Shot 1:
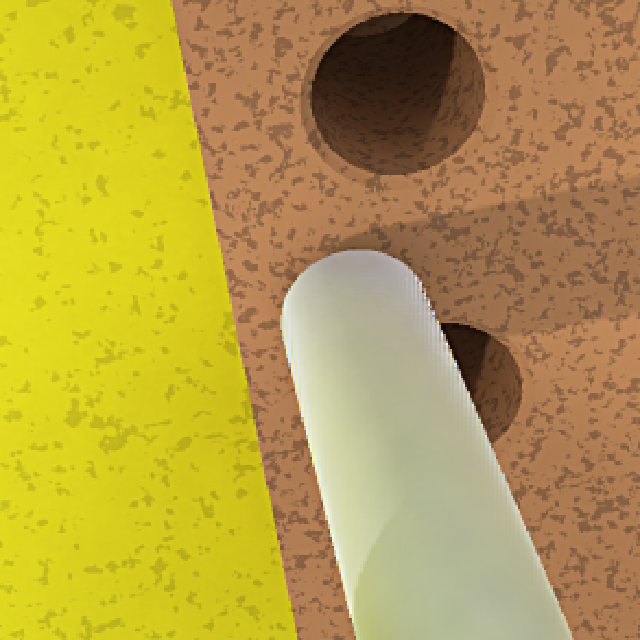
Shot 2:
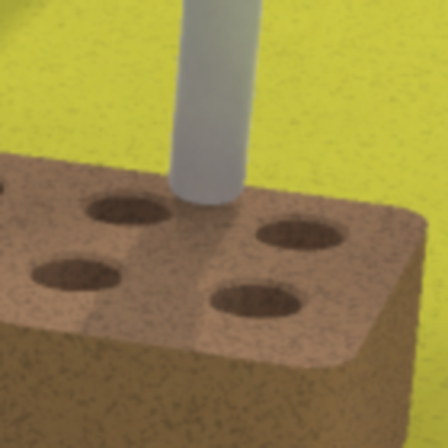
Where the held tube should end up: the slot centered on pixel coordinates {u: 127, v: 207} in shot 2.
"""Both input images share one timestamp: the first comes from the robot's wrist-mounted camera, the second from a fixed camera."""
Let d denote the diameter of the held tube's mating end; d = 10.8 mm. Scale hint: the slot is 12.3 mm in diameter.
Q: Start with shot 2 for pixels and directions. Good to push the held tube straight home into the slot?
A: Not yet. Swing the held tube's tail end 4° away from the viewer, pivoting on its tip. Move the held tube 10.8 mm to the left and 3.0 mm toward the viewer. Then slide it straight in.
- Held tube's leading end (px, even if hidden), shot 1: x=353, y=312
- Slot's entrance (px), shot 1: x=443, y=399
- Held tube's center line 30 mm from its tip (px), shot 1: x=424, y=526
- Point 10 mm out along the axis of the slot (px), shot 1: x=460, y=471
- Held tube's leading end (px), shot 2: x=205, y=189
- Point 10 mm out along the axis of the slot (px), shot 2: x=130, y=139
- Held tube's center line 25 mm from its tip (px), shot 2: x=221, y=20
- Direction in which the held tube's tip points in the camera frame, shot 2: [-0.05, 0.81, 0.58]
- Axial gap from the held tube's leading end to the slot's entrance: 2.0 mm
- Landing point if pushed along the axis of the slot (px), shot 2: x=204, y=202
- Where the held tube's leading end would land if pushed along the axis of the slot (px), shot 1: x=351, y=300
